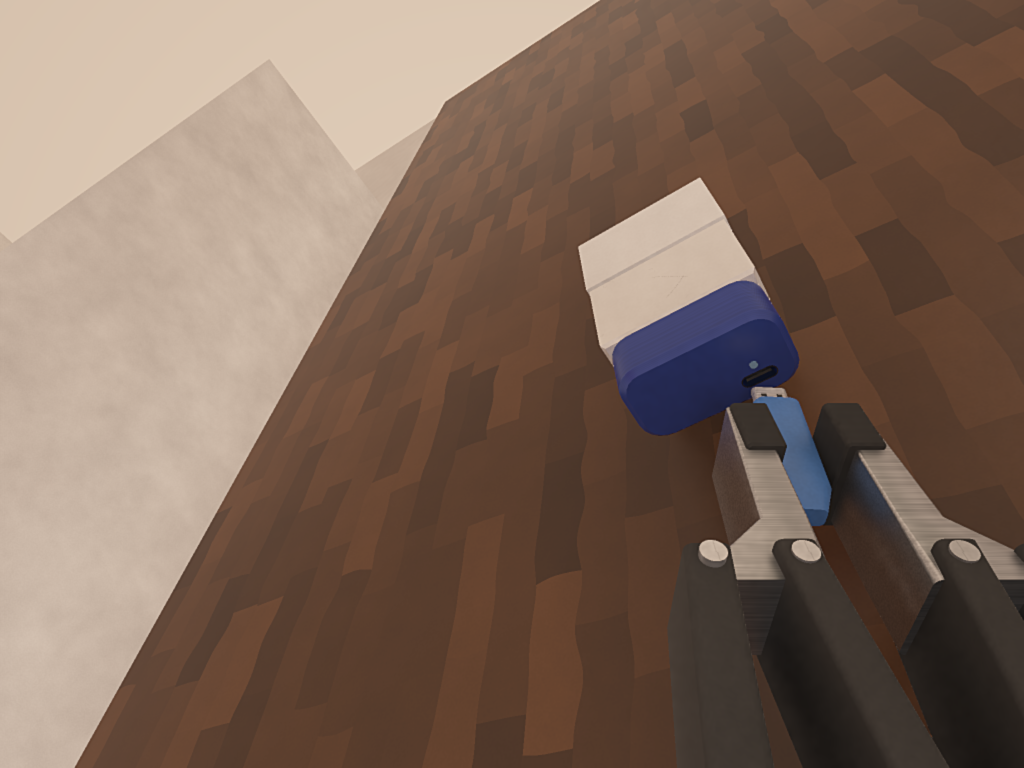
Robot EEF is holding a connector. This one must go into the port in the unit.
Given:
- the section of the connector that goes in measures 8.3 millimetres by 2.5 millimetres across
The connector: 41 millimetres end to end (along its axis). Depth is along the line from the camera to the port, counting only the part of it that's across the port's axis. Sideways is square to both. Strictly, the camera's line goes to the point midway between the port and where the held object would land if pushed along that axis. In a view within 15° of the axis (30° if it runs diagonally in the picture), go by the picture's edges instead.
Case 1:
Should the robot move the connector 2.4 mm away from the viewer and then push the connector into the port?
No. Swing the connector's back end 5° to the right, pivoting on its tip. Twist it 32° anticlockwise, as seen from its back end. Then make that move, and push it straight in.
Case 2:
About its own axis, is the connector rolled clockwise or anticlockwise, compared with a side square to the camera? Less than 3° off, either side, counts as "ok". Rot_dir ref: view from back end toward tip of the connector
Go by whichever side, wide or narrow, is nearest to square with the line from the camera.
Clockwise
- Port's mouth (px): (759, 376)
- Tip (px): (767, 391)
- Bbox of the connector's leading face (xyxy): [750, 386, 785, 395]
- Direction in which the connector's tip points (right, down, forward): [0.09, -0.60, 0.80]
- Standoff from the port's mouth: 9.4 mm
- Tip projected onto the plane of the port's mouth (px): (757, 369)
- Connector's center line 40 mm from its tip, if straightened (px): (827, 507)
